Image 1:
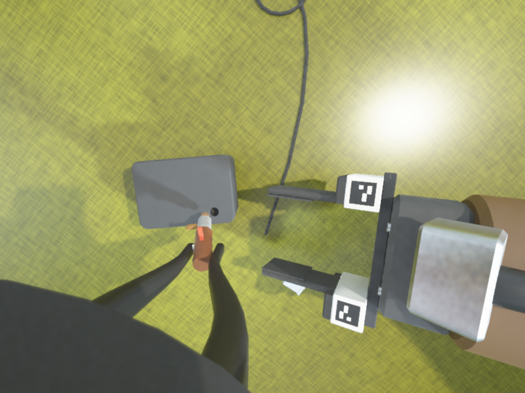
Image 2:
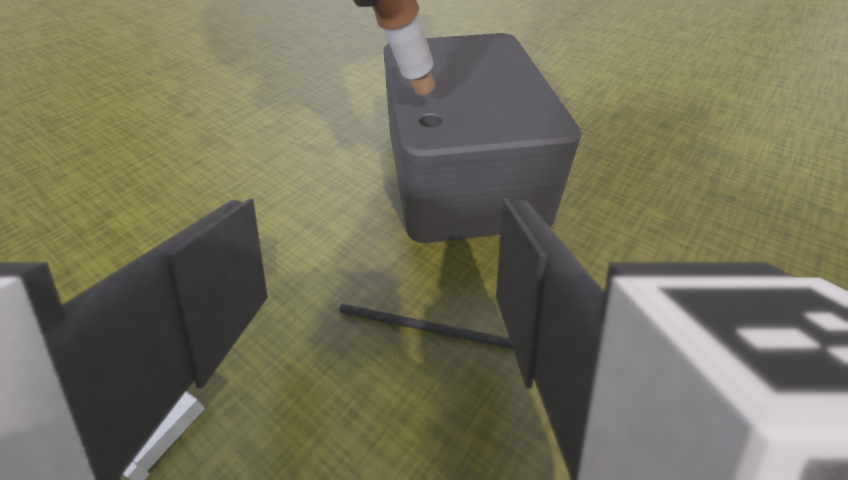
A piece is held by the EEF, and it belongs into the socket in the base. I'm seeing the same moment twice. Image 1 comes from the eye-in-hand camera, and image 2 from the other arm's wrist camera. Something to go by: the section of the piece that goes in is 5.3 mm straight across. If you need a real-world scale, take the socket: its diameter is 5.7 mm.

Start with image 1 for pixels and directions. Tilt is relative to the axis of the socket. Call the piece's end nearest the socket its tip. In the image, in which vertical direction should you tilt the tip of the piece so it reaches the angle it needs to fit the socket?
Down
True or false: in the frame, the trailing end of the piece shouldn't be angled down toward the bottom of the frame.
True
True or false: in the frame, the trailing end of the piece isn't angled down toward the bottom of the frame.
False
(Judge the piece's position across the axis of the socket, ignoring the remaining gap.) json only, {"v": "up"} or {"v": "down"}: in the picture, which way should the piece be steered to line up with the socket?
{"v": "up"}
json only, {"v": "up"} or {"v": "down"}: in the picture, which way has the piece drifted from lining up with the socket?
{"v": "down"}
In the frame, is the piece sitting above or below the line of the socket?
Below
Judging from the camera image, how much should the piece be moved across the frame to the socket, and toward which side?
4.7 mm toward the right
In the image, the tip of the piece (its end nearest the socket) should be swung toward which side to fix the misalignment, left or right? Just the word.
right
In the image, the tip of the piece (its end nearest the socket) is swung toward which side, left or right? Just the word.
left
